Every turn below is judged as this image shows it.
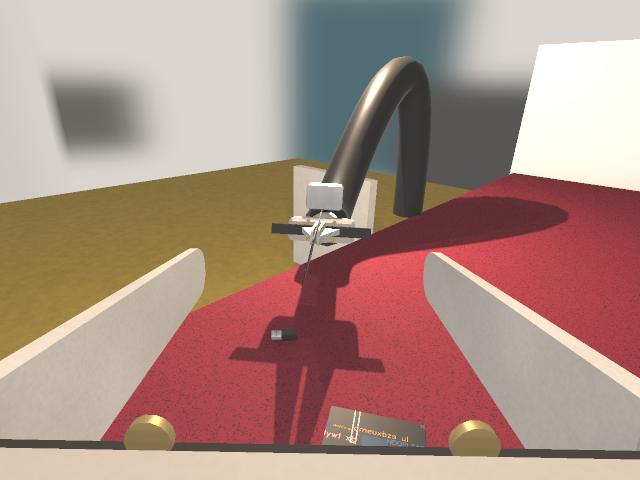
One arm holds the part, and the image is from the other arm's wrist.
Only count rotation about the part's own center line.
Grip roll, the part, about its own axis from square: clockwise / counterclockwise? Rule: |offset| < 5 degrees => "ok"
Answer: Clockwise

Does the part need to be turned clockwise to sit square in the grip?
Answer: No
